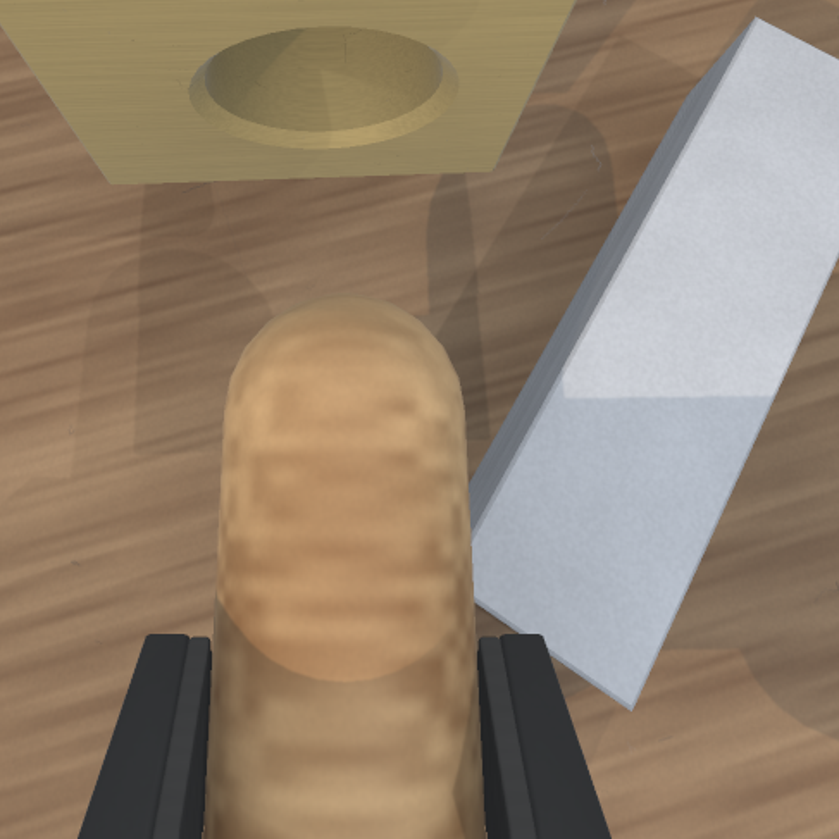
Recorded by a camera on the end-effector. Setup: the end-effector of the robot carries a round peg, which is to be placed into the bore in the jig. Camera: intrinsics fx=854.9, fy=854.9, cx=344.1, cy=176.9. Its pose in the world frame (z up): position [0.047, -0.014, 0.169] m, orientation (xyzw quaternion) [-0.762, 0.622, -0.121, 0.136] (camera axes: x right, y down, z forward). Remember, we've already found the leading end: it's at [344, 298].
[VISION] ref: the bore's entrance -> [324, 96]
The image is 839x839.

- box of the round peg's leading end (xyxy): [322, 293, 367, 303]
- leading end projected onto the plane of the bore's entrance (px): [337, 128]

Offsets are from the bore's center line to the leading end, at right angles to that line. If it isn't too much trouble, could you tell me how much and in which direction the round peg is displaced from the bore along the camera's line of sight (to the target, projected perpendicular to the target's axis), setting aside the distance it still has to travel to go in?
10.3 mm away from the camera

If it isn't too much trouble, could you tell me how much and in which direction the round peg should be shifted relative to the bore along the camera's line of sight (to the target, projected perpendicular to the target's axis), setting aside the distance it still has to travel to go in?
10.3 mm toward the camera
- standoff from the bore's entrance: 25.0 mm

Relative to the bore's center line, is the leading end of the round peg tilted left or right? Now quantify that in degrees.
2 degrees right

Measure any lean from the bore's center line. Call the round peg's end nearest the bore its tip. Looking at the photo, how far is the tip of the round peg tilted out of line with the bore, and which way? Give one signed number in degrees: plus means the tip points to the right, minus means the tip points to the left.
2°
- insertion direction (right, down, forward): [-0.04, -0.93, 0.36]

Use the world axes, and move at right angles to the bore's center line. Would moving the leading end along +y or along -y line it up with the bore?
+y

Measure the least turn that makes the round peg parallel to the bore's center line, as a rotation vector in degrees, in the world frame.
[0, 0, 2]
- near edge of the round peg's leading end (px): [344, 293]

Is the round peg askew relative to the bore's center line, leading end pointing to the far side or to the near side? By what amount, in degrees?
0 degrees
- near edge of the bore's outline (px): [321, 35]

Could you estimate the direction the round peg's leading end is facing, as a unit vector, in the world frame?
[0.98, 0.20, 0.00]
